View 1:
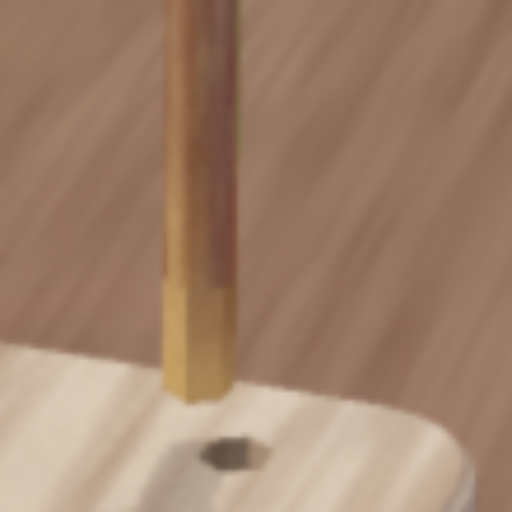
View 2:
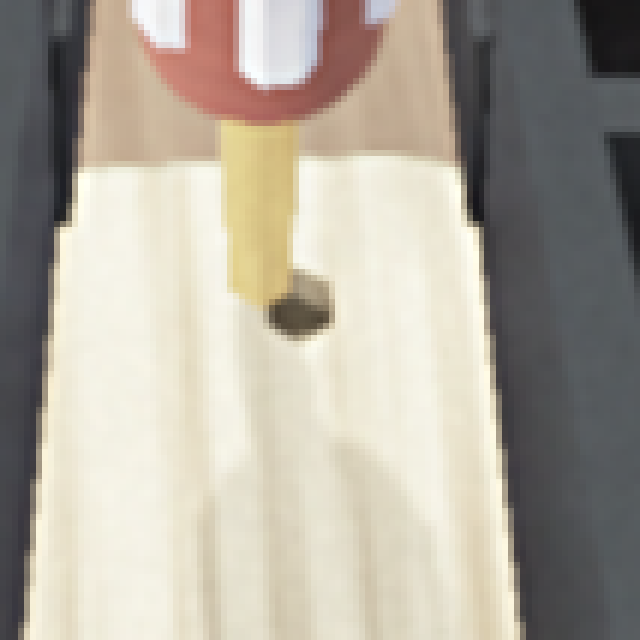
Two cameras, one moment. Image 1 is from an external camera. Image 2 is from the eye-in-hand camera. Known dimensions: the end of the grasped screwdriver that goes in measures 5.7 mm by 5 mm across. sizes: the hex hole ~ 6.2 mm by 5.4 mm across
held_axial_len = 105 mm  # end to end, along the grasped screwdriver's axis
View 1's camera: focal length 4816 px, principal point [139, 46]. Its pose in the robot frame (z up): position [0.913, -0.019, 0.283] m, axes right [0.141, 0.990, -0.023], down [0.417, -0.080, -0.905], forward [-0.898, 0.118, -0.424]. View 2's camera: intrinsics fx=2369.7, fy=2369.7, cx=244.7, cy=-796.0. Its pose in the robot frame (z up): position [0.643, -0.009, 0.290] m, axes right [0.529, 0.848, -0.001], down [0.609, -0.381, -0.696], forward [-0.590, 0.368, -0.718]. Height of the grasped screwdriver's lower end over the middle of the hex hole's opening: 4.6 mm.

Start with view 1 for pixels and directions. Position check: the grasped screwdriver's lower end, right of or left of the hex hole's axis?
left
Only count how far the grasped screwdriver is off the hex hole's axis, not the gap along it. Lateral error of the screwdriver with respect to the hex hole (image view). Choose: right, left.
Left
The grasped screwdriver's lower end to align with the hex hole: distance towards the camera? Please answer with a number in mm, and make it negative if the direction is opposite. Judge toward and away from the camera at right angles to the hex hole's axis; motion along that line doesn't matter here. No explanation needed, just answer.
+1.9
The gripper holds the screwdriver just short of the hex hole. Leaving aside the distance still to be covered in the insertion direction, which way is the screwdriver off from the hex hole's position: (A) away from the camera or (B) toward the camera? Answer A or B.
A
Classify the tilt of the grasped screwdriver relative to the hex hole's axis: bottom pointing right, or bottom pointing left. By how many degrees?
1° left
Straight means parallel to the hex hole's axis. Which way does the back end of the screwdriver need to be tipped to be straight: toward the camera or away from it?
The back end needs to be tipped toward the camera.
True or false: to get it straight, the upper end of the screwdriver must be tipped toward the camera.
True
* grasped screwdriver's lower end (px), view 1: [199, 391]
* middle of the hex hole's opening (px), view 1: [235, 454]
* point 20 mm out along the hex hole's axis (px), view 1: [231, 227]
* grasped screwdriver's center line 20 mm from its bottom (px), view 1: [201, 157]
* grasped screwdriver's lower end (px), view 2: [259, 274]
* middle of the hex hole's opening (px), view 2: [300, 304]
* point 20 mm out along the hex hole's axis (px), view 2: [304, 206]
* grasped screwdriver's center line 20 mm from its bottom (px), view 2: [260, 155]
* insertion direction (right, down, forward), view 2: [0.00, 0.70, 0.72]
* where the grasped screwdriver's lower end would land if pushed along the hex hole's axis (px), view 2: [258, 296]
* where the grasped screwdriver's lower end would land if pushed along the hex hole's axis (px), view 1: [200, 442]
